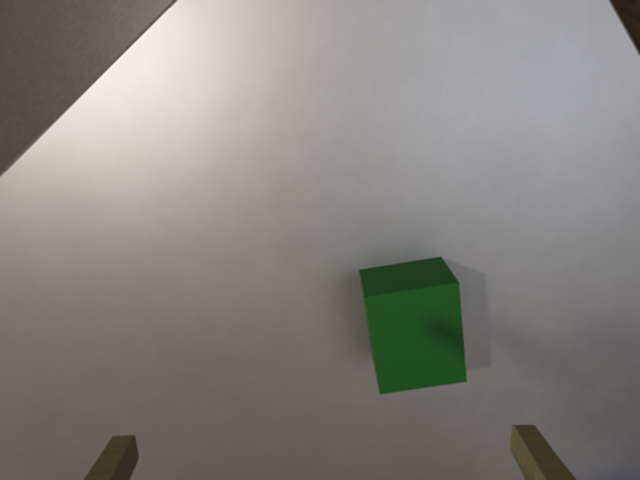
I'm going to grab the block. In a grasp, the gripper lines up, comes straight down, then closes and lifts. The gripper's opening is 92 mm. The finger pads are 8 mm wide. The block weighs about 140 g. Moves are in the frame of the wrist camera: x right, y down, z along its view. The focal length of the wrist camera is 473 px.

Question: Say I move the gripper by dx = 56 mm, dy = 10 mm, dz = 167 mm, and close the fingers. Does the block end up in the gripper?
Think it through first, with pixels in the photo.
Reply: Open fingertips: [337, 340] and [491, 336]
Their height above the table: 44 mm
Way in: clear.
Between the pads: nothing. They close 2 mm short of it.
Answer: No.
